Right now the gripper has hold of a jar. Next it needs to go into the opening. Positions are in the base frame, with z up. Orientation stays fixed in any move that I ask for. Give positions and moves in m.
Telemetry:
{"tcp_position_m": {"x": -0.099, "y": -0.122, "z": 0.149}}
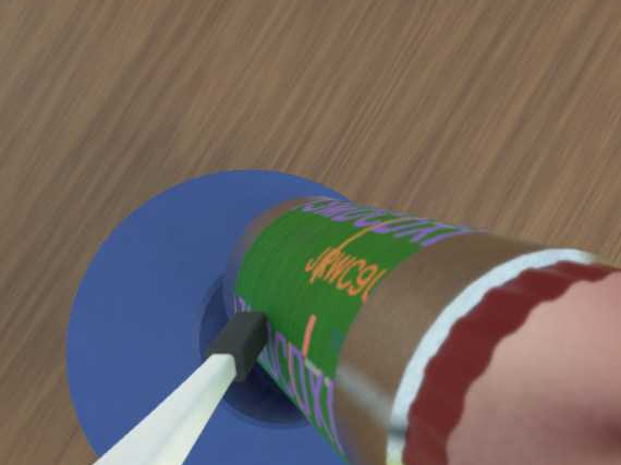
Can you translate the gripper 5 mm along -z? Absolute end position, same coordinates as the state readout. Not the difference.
{"x": -0.099, "y": -0.122, "z": 0.144}
